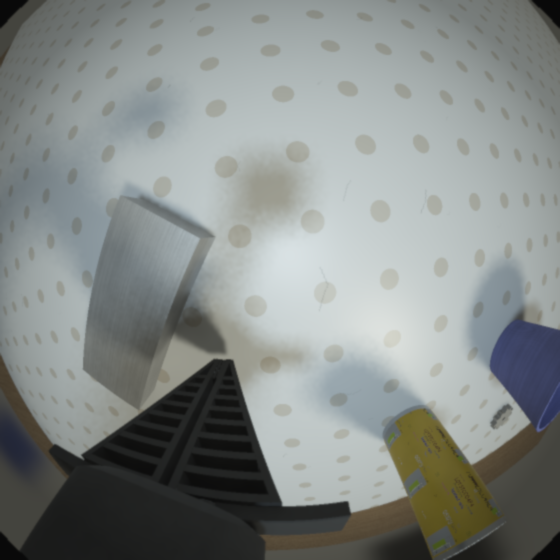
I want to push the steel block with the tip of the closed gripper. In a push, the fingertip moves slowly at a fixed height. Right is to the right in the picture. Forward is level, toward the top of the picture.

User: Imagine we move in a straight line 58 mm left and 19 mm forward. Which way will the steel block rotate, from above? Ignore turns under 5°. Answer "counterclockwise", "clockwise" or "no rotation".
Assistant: clockwise
